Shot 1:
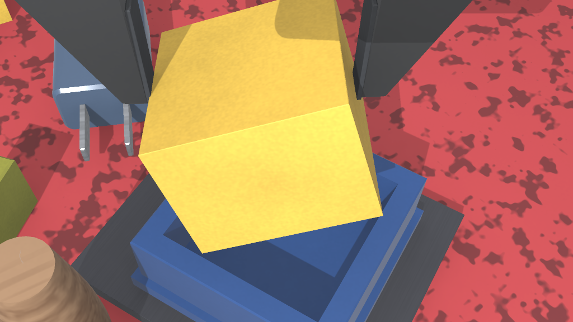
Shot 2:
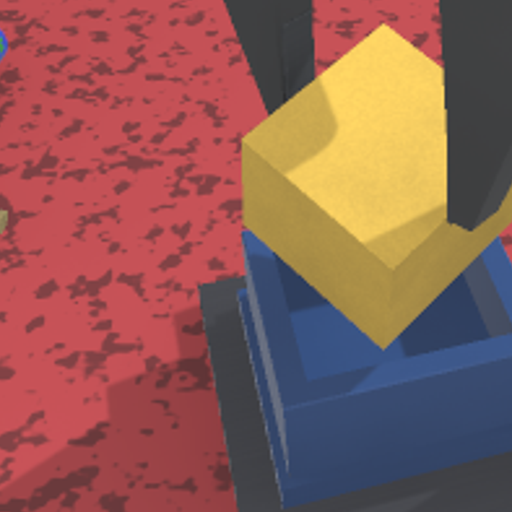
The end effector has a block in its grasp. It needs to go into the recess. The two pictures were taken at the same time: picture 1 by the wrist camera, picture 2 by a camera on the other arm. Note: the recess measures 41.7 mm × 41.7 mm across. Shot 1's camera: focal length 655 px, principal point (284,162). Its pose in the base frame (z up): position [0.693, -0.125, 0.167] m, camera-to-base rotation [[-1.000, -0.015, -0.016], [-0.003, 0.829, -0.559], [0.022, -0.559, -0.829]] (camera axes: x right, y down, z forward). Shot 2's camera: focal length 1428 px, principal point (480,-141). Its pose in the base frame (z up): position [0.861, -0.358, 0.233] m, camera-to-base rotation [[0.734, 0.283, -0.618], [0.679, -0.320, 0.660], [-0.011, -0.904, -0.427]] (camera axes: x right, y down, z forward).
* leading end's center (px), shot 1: (287,168)
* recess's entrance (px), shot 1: (284,208)
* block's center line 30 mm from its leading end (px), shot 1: (242,64)
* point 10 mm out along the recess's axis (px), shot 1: (284,186)
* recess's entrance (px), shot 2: (387,284)
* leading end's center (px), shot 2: (379,222)
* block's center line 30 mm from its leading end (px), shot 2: (387,138)
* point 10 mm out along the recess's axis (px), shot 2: (386,246)
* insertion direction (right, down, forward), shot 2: [0.01, 0.90, 0.43]
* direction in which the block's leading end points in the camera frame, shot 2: [-0.10, 0.70, 0.70]
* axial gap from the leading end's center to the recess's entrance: 16.4 mm
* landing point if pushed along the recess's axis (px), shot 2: (382,286)
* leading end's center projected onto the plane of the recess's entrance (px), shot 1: (285,205)
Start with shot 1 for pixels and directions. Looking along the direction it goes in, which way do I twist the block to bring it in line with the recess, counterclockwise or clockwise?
Twist it 33° clockwise.
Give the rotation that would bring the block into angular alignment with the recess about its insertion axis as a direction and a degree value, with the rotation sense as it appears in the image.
clockwise 33 deg
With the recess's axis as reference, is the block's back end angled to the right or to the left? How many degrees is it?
left, 18°
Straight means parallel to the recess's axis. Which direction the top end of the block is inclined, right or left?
It is inclined to the left.
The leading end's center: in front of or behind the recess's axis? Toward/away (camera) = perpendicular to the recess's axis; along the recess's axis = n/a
behind
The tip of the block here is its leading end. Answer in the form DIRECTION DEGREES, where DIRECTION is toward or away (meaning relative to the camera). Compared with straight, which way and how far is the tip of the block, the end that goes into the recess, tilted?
toward 10
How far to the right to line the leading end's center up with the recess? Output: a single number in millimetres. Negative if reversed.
-0.4
